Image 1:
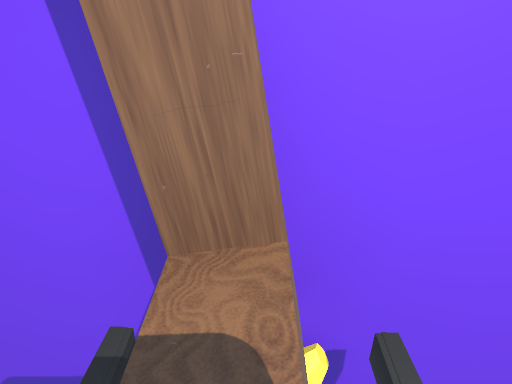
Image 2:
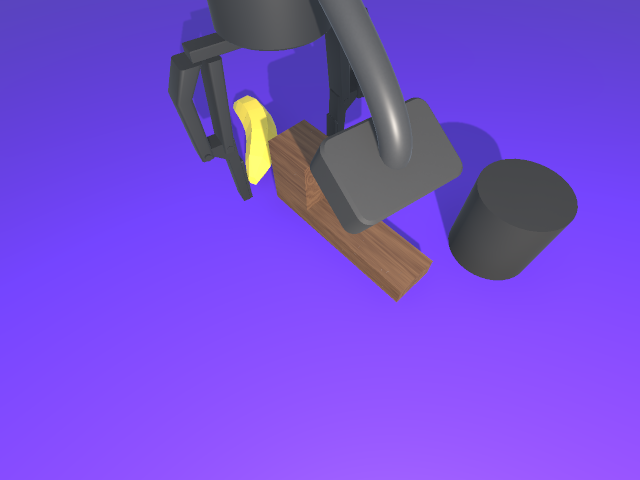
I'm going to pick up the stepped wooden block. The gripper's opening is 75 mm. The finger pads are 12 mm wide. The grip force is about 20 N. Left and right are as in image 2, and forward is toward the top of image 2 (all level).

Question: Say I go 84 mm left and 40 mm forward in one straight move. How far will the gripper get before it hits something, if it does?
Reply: About 53 mm
